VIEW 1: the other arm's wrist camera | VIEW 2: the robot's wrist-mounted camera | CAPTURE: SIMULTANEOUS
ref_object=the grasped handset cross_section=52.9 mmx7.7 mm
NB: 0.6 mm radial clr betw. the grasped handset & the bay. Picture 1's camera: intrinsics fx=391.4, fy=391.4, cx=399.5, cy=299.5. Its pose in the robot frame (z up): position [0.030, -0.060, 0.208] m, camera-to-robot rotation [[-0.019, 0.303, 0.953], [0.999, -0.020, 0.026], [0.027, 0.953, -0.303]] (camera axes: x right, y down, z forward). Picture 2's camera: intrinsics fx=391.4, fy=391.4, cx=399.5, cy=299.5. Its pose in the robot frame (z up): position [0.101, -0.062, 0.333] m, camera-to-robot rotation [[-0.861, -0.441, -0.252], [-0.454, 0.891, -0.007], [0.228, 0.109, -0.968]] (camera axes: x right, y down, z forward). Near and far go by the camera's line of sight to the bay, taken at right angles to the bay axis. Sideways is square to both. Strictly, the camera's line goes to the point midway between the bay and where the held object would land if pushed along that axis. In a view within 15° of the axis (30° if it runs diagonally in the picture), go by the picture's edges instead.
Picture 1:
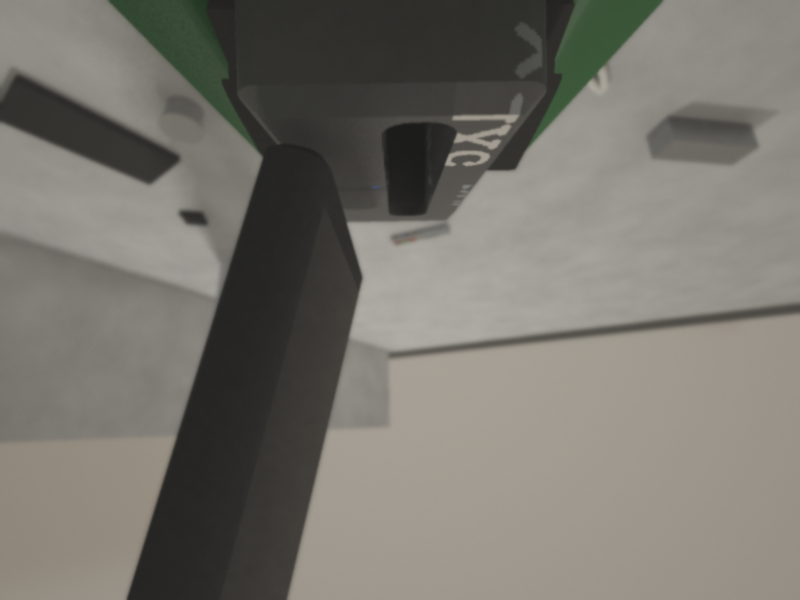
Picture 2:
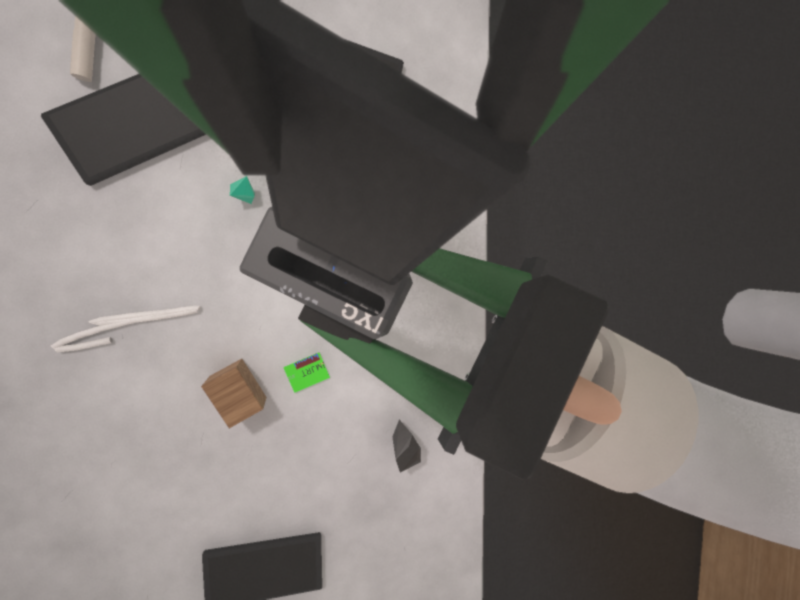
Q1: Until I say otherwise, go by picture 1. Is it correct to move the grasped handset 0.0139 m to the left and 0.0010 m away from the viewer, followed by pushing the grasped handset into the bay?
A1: No. That move goes the wrong way. Tilt the grasped handset's tail end 14° to the right and 13° away from the viewer, pivoting on its tip. Move the grasped handset 0.0139 m to the right and 0.0010 m away from the viewer. Then push it straight in.
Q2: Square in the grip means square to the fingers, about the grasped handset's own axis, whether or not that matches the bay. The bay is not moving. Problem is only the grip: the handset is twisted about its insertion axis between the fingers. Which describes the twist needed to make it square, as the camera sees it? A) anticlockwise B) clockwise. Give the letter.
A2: A
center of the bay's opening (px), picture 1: [411, 187]
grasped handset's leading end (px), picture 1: [332, 231]
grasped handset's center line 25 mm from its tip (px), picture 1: [295, 376]
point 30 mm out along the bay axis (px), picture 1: [414, 356]
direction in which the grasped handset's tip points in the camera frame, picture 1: [0.20, -0.96, 0.20]
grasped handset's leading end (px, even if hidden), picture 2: [339, 249]
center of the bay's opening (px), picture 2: [325, 280]
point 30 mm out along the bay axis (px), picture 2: [302, 272]
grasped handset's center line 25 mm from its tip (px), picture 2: [346, 229]
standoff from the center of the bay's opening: 0.0078 m
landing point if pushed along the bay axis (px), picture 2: [343, 252]
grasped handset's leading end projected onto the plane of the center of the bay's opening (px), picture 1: [331, 186]
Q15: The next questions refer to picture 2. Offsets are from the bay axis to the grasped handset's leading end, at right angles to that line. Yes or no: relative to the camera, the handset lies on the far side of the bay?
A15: No
